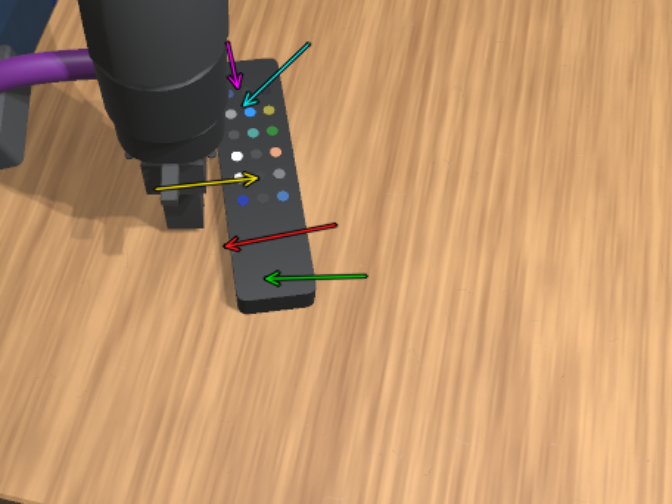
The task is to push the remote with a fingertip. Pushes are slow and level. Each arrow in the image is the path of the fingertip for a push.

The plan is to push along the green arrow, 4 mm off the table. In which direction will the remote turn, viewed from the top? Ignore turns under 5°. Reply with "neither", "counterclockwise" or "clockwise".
clockwise
